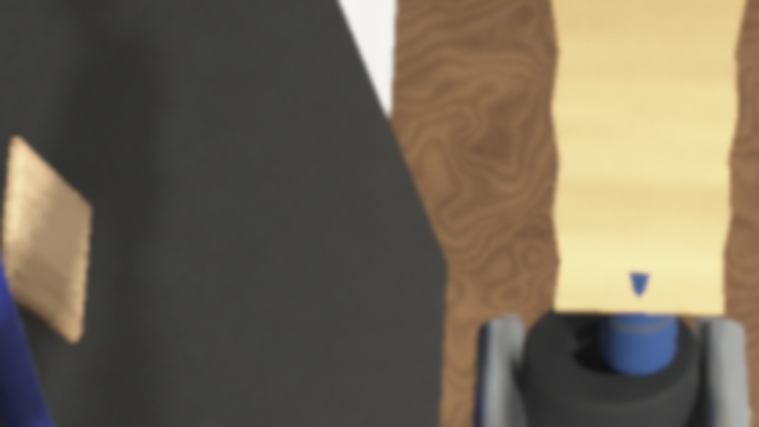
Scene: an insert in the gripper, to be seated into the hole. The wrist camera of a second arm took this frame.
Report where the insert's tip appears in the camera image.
(637, 350)

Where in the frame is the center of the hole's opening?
(610, 346)

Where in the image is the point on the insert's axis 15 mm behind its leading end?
(643, 158)

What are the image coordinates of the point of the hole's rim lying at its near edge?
(610, 375)

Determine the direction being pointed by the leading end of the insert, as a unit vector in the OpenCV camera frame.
[-0.01, 0.75, 0.66]

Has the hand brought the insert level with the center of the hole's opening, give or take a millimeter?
Yes

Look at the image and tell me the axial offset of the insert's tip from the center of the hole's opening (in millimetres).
0.2 mm

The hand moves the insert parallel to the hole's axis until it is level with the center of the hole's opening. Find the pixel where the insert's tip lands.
(637, 353)

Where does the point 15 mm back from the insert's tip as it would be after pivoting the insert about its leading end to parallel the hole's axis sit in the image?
(640, 164)

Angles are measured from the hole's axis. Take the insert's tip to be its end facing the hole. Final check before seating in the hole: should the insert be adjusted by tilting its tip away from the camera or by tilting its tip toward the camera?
It should be adjusted by tilting its tip 2.3° away from the camera.

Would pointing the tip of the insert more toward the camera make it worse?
Yes

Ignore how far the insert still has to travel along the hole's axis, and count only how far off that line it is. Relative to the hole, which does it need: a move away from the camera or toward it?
away

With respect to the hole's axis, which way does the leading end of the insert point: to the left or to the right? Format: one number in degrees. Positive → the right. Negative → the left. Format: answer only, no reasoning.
-0.7
